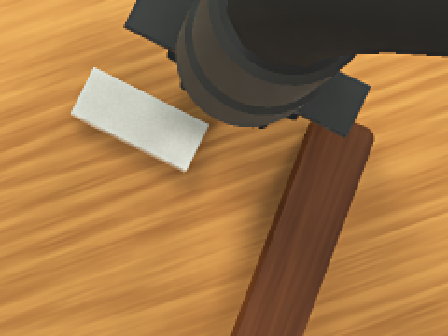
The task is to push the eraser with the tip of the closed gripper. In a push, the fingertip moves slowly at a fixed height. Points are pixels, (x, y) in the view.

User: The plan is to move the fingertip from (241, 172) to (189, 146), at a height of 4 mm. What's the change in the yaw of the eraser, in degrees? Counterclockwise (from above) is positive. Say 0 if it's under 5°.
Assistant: 0
